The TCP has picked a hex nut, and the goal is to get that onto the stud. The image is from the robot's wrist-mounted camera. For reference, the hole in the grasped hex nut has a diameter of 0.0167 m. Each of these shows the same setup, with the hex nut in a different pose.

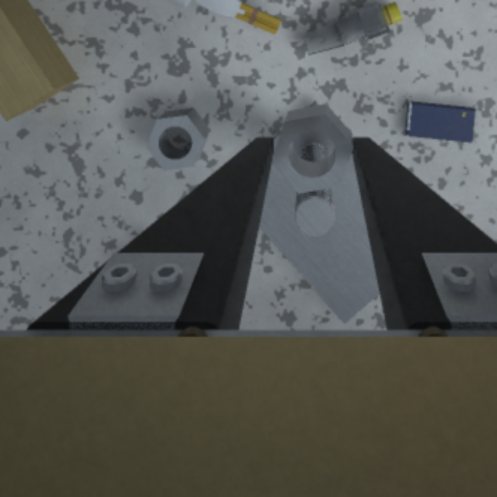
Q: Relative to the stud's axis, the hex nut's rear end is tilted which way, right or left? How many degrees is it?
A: 3° left
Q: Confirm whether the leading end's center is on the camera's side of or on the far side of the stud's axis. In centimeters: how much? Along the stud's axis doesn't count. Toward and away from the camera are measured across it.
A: 3.06 cm to the camera's side
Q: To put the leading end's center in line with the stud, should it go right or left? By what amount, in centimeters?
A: 0.01 cm right
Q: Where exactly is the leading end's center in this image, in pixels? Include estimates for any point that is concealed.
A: (313, 140)

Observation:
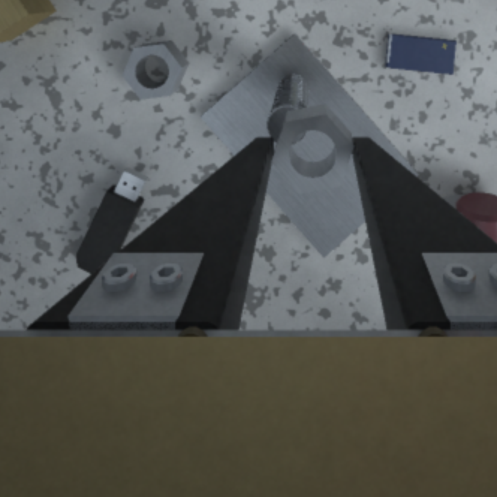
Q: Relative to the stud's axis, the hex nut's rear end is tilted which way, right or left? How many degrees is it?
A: 0°
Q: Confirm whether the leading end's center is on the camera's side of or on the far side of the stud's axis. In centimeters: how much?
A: 0.44 cm to the far side
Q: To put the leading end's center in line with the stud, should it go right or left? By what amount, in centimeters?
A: 1.04 cm left
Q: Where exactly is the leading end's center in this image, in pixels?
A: (313, 140)
